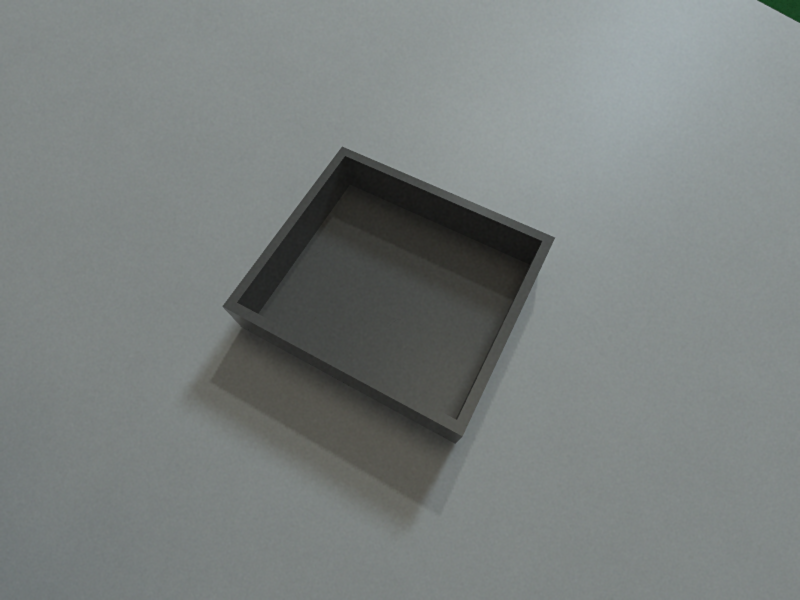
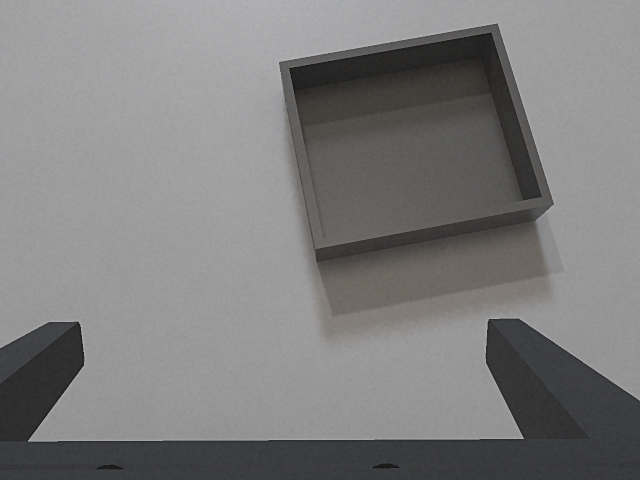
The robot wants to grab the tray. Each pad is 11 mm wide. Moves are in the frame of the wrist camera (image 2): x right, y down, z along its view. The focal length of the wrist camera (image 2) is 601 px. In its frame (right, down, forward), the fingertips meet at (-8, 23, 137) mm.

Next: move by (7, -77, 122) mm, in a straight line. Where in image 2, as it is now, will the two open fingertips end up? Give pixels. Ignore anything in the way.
(210, 115) and (424, 113)

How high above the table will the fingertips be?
27 mm

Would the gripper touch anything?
No.

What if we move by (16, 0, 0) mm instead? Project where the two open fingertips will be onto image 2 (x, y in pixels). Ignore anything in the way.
(151, 342) and (556, 339)

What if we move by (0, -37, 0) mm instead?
(83, 181) and (486, 177)

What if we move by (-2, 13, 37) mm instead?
(127, 365) and (445, 363)
